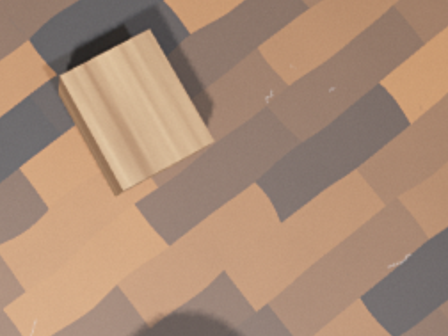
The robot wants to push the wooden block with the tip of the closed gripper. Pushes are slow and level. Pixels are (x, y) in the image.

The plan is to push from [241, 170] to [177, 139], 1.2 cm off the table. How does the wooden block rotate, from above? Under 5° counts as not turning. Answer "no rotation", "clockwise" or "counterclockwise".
no rotation
